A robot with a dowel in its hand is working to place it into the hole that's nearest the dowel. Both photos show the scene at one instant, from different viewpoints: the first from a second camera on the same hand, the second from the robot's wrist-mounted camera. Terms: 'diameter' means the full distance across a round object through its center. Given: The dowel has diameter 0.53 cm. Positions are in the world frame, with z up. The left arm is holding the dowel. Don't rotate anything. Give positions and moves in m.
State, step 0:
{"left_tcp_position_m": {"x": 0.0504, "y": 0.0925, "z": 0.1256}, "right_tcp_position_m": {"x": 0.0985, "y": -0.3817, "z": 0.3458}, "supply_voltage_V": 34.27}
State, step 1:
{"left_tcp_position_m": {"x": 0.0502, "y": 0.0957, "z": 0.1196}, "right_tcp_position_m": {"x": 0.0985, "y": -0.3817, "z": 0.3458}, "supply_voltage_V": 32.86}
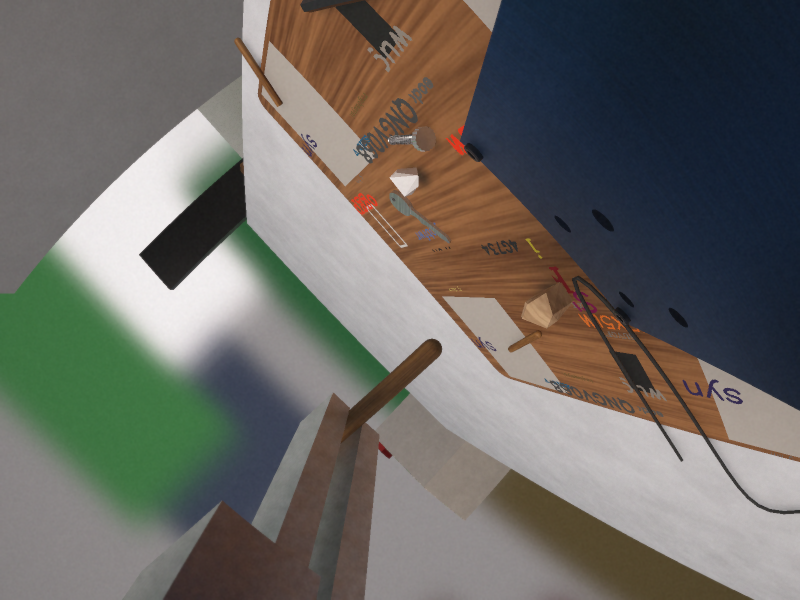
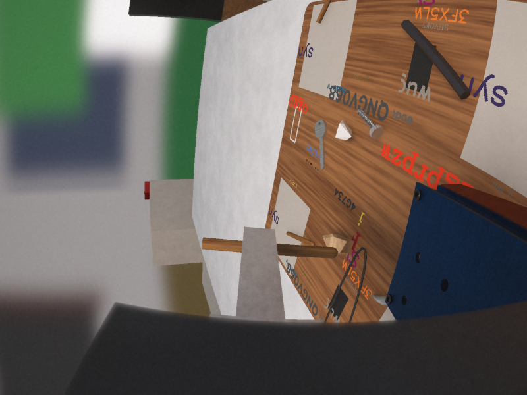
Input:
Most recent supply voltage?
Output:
32.86 V
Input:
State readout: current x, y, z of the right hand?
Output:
{"x": 0.0985, "y": -0.3817, "z": 0.3458}
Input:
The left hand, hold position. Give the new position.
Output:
{"x": 0.0502, "y": 0.0957, "z": 0.1196}
